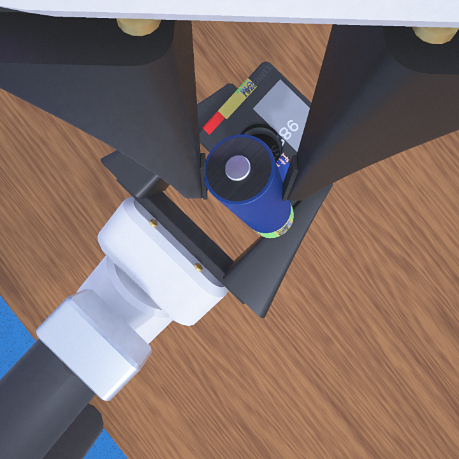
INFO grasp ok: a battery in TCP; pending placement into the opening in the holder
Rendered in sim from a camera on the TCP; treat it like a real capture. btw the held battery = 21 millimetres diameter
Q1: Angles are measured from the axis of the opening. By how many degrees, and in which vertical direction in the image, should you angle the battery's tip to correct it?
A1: 14° up
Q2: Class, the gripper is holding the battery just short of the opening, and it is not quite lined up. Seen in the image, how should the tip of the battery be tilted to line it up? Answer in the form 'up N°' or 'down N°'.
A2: up 14°
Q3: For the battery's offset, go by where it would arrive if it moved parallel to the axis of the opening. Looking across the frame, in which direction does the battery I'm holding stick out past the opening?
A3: To the right.
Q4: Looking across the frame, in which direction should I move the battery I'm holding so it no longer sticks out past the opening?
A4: To the left.
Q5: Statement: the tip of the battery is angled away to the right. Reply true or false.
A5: true
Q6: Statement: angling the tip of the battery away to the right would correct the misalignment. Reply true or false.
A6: false
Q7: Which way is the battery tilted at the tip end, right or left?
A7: Right
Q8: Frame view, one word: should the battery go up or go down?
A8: up
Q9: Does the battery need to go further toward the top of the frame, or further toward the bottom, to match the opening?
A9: Further toward the top
